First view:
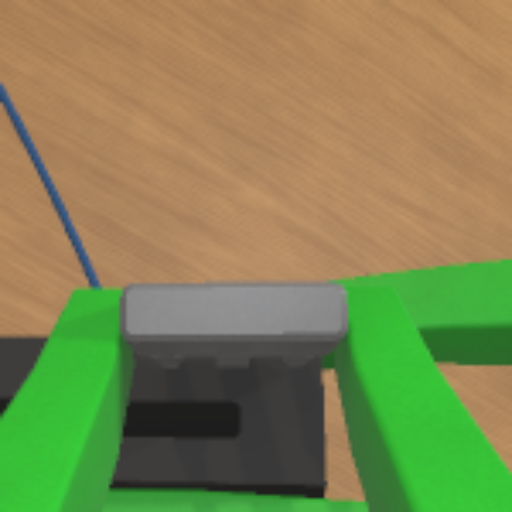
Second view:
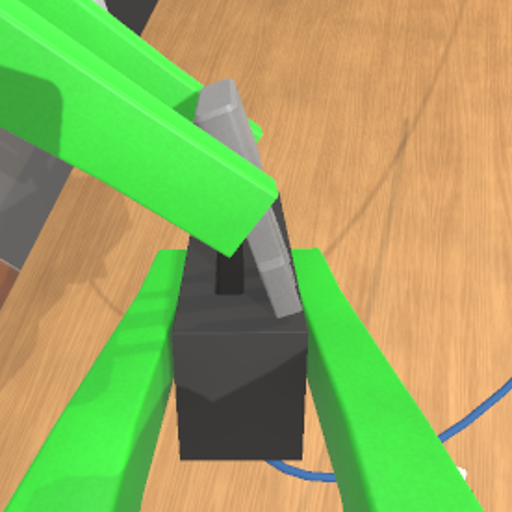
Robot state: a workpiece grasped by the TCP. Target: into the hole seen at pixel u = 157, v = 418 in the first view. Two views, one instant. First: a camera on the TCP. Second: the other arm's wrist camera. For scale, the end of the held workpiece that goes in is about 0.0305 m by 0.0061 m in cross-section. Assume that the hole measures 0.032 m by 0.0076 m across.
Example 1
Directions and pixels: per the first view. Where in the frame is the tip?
[233, 352]
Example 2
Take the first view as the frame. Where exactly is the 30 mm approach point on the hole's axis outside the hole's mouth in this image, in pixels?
[146, 350]
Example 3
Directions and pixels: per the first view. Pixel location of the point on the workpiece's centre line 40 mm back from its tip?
[233, 320]
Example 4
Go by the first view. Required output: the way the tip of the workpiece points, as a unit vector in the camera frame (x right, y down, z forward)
[0.03, 0.22, 0.98]
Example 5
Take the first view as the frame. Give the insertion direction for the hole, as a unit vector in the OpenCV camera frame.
[0.03, 0.52, 0.86]
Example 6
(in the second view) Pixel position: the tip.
[283, 284]
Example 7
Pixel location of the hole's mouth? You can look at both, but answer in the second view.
[229, 265]
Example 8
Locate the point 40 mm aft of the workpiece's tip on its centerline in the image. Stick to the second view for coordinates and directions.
[229, 135]
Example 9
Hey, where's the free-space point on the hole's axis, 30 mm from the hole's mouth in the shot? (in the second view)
[228, 159]
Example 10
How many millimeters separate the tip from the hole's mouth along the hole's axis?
1.9 mm
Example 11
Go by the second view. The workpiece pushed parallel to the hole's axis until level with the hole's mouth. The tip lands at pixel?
[283, 291]
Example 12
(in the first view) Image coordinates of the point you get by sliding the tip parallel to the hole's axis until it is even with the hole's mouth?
[233, 356]
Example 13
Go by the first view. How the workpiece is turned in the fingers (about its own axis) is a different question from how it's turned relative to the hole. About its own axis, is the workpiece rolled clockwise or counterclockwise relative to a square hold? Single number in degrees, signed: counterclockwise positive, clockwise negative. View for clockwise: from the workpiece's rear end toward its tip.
0.0
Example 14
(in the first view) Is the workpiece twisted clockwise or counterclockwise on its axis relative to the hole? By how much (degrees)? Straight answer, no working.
Counterclockwise, 1.3°
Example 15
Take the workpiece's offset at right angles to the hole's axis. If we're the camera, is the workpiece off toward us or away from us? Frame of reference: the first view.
away from us
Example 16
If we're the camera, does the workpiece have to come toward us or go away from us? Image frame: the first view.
toward us
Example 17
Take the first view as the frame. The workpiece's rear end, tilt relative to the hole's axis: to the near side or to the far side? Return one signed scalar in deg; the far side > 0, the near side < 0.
-18.7
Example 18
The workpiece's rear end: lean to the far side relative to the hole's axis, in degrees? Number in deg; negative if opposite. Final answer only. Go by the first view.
-18.7
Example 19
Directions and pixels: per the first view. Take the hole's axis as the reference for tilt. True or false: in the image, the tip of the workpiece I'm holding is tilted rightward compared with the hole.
True
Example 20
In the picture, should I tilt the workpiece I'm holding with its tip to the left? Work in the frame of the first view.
Yes
